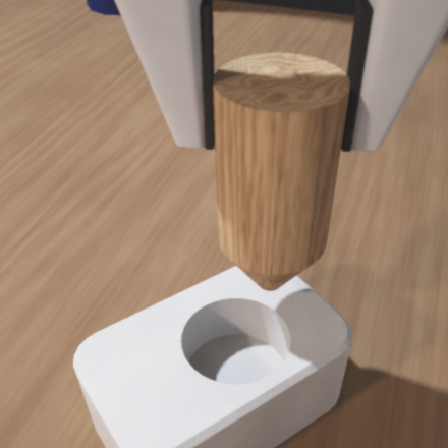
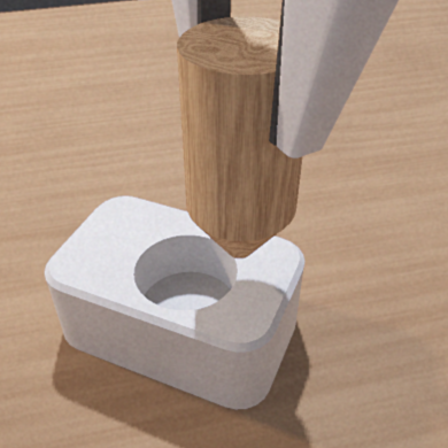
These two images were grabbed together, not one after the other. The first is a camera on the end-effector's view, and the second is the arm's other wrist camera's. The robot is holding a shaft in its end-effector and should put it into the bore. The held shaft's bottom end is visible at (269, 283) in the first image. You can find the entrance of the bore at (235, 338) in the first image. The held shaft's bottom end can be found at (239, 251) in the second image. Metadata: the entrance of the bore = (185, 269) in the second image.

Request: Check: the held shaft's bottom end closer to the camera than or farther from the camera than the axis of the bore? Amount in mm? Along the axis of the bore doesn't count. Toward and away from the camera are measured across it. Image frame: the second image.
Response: closer, 1.9 mm
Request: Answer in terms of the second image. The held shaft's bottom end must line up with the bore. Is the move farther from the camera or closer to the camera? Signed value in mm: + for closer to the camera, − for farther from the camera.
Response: -1.9
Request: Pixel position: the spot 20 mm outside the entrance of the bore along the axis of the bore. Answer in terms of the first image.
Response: (235, 289)
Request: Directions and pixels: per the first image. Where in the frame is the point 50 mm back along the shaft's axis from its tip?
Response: (278, 126)
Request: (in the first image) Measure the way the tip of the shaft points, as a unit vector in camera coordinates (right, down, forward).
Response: [0.00, 0.72, 0.69]
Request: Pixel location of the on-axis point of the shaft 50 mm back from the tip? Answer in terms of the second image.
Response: (244, 90)
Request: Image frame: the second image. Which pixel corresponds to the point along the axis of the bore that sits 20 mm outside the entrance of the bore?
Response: (182, 219)
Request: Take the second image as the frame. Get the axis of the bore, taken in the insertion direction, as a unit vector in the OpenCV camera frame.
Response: [0.02, 0.73, 0.68]
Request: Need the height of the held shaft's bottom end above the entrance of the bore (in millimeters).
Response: 9.3 mm
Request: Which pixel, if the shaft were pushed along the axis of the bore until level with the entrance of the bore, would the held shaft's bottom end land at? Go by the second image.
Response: (239, 273)
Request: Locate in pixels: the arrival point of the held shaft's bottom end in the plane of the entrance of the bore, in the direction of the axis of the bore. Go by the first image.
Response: (268, 304)
